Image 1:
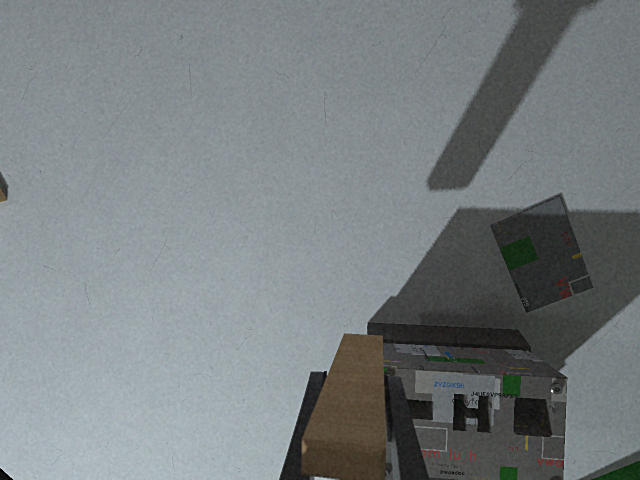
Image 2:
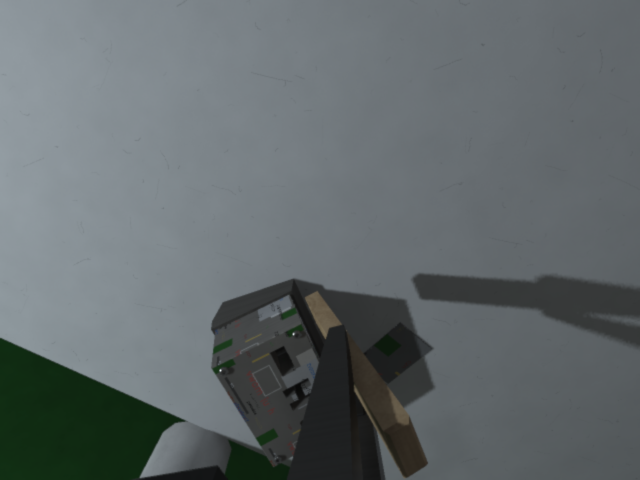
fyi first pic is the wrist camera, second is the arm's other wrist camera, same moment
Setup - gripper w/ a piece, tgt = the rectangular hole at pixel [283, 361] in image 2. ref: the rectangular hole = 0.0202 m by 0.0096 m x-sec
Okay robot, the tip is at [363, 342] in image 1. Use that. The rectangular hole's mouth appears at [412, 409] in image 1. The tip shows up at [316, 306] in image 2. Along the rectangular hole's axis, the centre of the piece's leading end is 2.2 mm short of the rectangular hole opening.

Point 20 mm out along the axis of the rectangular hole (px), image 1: [419, 429]
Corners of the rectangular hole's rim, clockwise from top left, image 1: [392, 398], [433, 401], [432, 420], [392, 417]
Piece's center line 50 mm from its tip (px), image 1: [357, 376]
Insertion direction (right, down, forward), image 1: [0.08, -0.01, 1.00]
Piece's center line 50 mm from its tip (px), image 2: [342, 347]
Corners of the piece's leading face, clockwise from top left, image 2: [306, 297], [315, 292], [326, 315], [317, 320]
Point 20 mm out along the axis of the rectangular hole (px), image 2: [288, 382]
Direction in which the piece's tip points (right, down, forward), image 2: [-0.25, -0.17, 0.95]
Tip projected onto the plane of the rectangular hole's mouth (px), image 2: [315, 305]
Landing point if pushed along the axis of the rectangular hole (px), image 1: [362, 341]
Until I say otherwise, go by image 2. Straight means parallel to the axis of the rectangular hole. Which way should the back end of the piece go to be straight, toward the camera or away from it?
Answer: Away from the camera, by 4°.
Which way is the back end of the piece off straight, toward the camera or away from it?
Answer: Toward the camera, by 4°.
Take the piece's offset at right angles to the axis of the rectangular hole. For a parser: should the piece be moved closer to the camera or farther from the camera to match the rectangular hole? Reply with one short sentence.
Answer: It should be moved farther from the camera.
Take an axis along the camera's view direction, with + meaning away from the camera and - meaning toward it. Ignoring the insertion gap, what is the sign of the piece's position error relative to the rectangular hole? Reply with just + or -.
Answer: -
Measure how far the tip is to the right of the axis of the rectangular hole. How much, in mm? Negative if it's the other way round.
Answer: 30.8
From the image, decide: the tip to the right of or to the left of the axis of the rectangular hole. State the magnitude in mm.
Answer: Right, 30.8 mm
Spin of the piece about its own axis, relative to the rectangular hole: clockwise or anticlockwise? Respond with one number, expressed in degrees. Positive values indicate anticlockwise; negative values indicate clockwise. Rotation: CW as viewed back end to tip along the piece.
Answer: 0
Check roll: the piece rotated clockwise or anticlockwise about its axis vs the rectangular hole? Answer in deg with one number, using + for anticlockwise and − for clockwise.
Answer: 0
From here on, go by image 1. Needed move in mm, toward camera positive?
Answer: -38.7 mm
